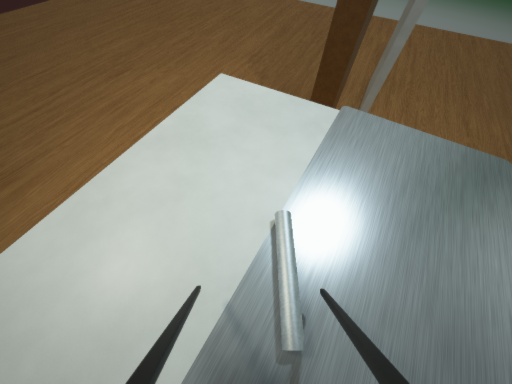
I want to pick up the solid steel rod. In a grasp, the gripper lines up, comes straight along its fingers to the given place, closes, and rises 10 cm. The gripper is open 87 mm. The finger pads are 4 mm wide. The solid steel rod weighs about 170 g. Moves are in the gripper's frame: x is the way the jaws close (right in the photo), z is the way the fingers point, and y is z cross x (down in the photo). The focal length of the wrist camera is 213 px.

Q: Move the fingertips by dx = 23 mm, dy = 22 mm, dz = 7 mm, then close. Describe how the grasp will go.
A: It's held firmly, and lifts cleanly.

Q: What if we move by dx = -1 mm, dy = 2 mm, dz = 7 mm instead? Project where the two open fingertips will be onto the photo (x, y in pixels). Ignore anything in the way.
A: (201, 287) and (315, 289)

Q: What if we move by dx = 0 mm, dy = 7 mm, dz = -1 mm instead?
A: (200, 298) and (319, 301)
